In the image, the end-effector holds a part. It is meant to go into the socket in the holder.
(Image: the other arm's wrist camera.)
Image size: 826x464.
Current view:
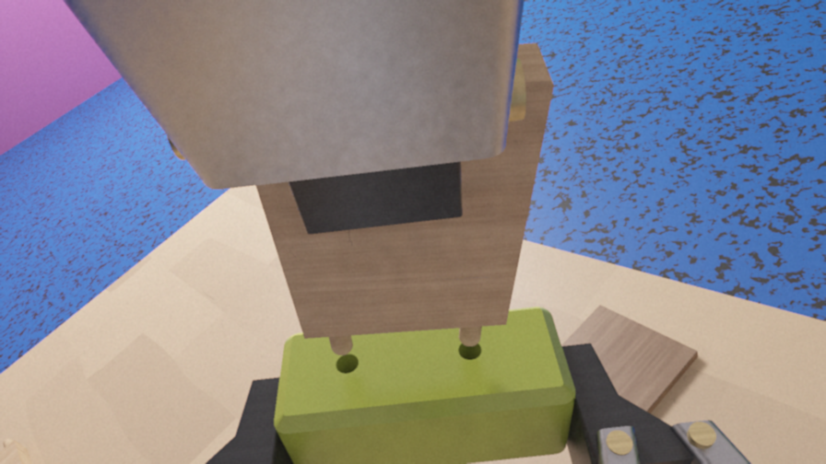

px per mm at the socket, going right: 4.8
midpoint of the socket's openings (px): (408, 356)
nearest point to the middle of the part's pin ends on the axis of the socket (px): (405, 342)
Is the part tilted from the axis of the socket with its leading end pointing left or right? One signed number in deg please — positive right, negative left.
-3
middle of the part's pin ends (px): (406, 342)
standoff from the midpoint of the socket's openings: 5.1 mm
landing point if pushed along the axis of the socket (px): (408, 357)
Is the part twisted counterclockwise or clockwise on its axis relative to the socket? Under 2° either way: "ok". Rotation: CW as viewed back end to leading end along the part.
ok
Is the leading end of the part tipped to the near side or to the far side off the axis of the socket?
far side
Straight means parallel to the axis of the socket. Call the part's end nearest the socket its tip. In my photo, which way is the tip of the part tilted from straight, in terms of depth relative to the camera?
Away from the camera
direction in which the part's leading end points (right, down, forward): [0.02, 0.65, 0.76]
